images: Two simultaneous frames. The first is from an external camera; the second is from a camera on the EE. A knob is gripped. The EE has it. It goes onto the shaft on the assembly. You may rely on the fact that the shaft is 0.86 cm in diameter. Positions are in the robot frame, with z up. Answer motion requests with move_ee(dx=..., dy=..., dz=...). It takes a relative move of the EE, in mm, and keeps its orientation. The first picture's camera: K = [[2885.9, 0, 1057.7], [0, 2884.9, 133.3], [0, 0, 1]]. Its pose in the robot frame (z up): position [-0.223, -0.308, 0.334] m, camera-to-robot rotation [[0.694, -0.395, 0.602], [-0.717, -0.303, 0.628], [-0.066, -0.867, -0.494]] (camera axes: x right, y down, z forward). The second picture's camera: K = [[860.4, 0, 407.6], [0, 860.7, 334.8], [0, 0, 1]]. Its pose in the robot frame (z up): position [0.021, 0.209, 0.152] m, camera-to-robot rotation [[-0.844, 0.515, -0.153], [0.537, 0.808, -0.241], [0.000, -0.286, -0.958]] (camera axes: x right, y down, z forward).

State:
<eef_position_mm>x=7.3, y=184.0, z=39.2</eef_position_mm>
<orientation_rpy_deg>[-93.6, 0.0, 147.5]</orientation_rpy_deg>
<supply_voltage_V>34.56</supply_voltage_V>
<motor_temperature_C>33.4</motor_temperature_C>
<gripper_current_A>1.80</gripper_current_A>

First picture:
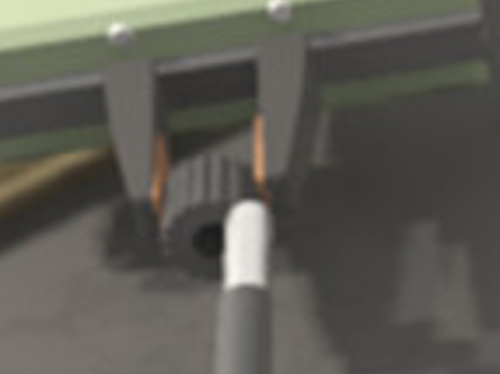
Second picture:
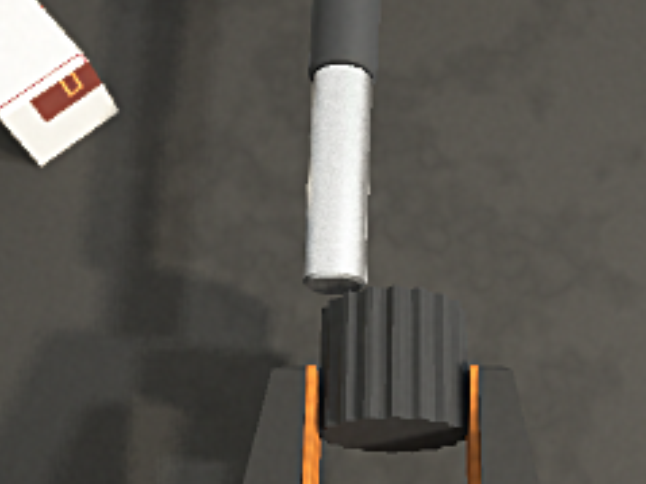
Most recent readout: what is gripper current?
1.80 A
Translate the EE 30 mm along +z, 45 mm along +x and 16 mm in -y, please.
move_ee(dx=45.0, dy=-16.0, dz=30.0)
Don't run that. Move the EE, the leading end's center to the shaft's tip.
move_ee(dx=5.5, dy=-6.5, dz=4.8)
